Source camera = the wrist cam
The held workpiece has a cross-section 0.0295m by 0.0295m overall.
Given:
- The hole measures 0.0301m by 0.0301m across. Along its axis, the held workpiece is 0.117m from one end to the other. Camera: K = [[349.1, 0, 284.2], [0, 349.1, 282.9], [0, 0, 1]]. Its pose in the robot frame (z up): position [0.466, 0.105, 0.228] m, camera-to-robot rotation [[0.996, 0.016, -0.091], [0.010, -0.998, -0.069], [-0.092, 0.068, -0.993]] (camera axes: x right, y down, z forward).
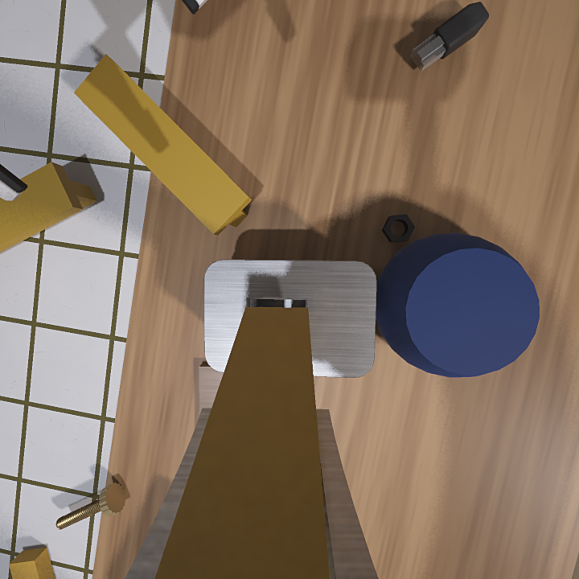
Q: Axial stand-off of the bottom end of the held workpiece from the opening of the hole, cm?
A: Unclear from nearly end-on: about 0.00 to 1.80 cm. A side view would help.
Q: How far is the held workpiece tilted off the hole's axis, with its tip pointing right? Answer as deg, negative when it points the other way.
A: -3
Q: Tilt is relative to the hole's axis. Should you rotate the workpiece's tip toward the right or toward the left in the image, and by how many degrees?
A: Toward the right, 3°
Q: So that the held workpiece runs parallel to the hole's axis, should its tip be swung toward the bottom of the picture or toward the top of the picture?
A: down
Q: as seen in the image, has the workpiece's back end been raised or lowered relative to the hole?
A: it's been lowered.
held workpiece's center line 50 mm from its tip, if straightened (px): (260, 366)
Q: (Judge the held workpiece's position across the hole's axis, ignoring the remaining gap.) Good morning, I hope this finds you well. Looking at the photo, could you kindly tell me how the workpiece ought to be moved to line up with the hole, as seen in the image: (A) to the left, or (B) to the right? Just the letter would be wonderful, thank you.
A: A
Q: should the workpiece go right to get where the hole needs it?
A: no
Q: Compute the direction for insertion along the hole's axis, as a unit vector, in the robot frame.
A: [0.00, 0.00, -1.00]
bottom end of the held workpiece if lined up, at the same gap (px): (273, 333)
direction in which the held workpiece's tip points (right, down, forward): [0.03, -0.34, 0.94]
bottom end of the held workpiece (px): (277, 335)
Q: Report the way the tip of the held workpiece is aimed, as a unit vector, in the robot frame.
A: [-0.06, 0.28, -0.96]
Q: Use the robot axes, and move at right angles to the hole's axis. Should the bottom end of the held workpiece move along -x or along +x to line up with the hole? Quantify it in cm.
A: -x, 0.19 cm
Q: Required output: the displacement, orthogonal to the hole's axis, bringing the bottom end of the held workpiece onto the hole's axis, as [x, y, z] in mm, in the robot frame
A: [-1.9, 0.7, 0.0]
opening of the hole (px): (276, 328)
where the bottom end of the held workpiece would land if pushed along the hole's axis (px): (280, 329)
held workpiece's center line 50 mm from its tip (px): (269, 404)
